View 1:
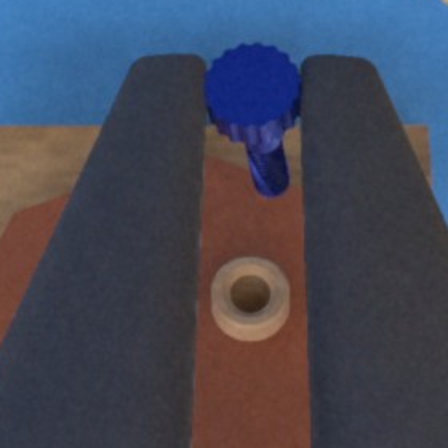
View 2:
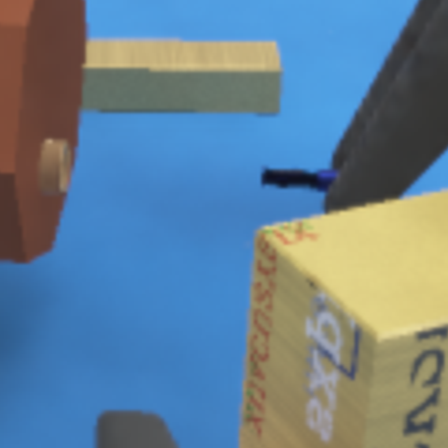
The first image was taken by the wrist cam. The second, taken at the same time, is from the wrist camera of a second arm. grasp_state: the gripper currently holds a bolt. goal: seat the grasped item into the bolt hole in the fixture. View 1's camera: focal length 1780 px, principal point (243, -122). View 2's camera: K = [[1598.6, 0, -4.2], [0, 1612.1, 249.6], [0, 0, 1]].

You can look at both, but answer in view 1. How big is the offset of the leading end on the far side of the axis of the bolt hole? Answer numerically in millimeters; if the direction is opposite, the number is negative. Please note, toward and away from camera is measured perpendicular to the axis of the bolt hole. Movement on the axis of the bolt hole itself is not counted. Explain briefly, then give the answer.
View 1: leading end at (271, 181), bolt hole at (250, 290)
View 2: leading end at (262, 176), bolt hole at (65, 168)
Let g be the gap along the axis, d the offset away from view 1's camera, and s the offset to the right in view 1
s ≈ 2.8 mm
In view 1 it looks 11.1 mm out along the axis: 0.41 g + 0.91 d - 0.01 s = 11.1
In view 2 it looks 34.6 mm out along the axis: 0.98 g + 0.08 d - 0.16 s = 34.6
Solving: g = 36.1 mm, d = -4.0 mm
=> -4.0

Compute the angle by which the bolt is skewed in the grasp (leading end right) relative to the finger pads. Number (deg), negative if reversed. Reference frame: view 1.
6
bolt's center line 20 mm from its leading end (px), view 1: (251, 85)
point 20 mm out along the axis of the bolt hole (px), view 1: (247, 217)
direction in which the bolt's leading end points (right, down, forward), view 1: [0.11, 0.60, 0.79]
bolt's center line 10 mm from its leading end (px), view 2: (319, 180)
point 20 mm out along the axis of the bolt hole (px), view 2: (173, 179)
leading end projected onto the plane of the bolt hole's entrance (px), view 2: (62, 156)
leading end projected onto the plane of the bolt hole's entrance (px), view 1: (273, 319)
